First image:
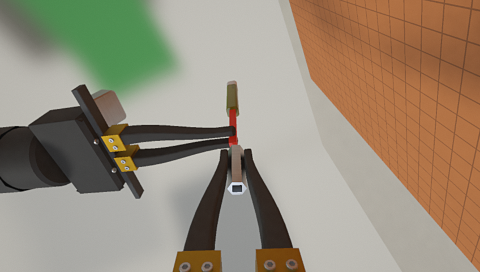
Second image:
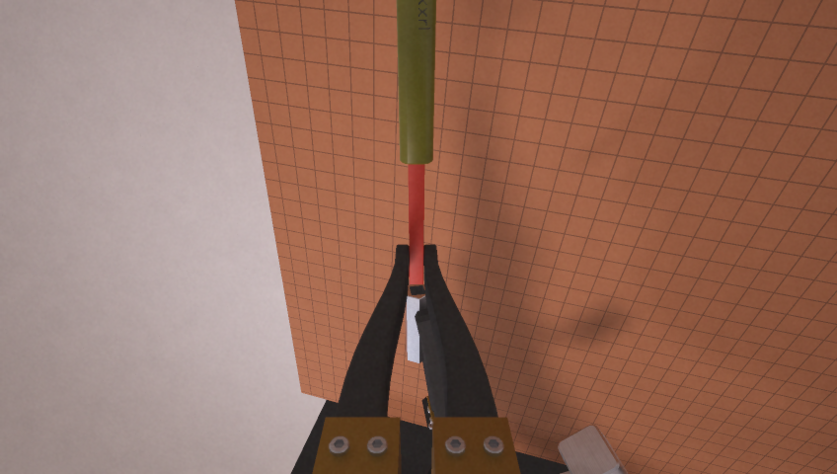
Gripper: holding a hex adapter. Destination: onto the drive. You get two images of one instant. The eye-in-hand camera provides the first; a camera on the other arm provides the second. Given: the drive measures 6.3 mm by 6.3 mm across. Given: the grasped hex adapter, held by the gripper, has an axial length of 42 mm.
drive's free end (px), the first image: (233, 145)
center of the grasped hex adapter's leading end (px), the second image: (417, 290)
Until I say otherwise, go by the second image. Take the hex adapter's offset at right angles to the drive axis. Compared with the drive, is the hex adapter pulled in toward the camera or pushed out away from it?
Pushed out
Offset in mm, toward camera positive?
-2 mm
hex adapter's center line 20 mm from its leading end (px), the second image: (417, 322)
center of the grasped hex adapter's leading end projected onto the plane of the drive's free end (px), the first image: (235, 144)
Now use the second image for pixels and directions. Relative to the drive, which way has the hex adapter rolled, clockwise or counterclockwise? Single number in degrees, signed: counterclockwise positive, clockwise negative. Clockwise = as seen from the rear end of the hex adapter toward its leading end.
-9
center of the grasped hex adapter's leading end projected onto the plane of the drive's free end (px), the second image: (417, 277)
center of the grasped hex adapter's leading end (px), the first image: (235, 150)
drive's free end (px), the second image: (416, 280)
